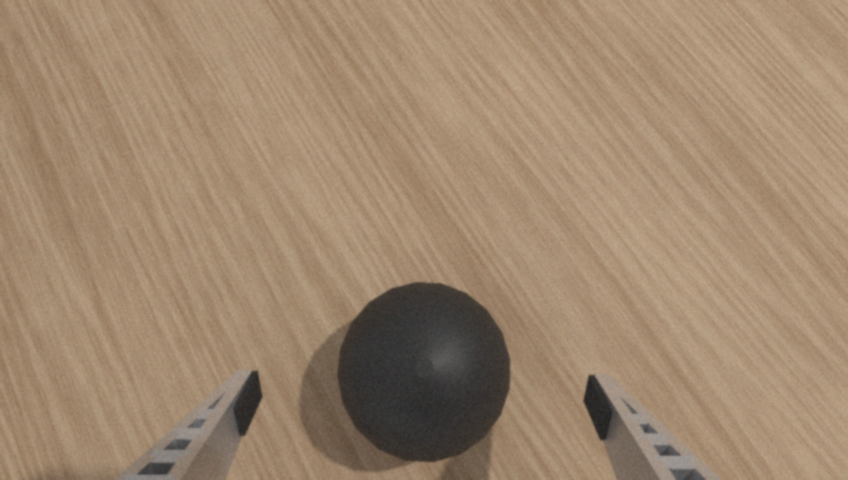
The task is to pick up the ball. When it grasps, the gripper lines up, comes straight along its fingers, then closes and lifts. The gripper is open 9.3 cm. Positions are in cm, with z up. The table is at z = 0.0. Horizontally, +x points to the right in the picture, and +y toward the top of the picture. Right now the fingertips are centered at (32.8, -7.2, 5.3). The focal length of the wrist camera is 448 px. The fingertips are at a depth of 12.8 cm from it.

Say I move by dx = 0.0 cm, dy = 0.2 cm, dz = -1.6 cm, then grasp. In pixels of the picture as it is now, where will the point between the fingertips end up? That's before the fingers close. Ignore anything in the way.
(422, 377)

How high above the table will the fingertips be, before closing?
3.7 cm

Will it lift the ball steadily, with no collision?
Yes

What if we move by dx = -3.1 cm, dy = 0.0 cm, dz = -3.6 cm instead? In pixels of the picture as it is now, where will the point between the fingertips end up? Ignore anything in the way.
(338, 380)

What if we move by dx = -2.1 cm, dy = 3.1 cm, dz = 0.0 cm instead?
(354, 277)
